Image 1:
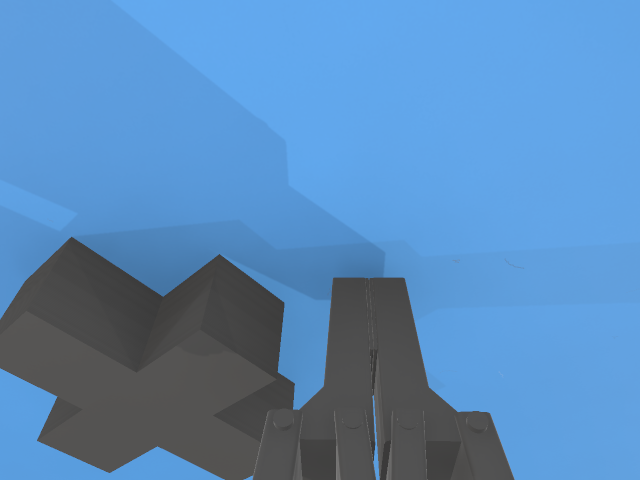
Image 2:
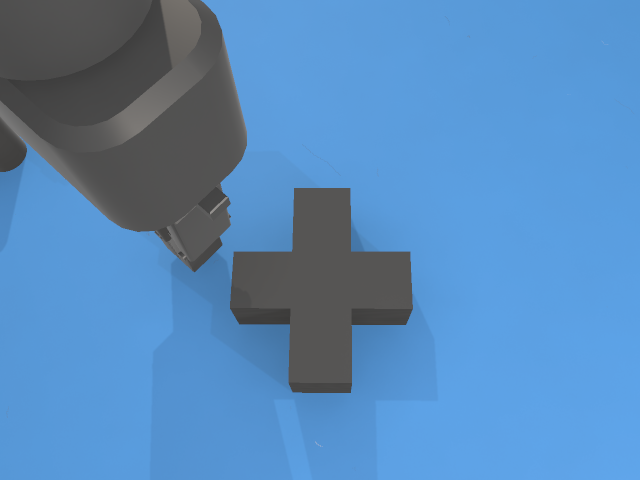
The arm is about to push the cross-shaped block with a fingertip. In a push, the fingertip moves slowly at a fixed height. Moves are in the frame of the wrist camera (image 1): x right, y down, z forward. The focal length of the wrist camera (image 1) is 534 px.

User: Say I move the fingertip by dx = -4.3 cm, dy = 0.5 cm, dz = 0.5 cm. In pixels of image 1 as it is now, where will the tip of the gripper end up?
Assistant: (226, 314)

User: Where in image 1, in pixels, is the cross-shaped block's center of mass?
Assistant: (160, 372)

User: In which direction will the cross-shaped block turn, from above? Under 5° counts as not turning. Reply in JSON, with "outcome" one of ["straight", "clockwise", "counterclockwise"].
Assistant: {"outcome": "counterclockwise"}
